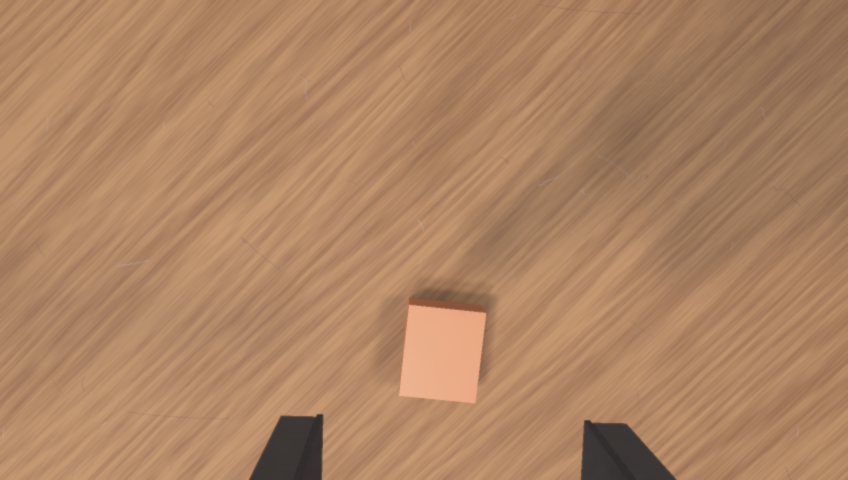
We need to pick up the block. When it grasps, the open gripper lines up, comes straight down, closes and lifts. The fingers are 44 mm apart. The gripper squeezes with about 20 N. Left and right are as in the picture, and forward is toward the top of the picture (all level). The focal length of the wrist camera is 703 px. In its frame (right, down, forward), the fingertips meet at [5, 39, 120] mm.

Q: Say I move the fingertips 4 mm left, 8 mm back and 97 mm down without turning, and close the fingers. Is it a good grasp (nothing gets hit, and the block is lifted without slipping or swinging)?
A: Yes
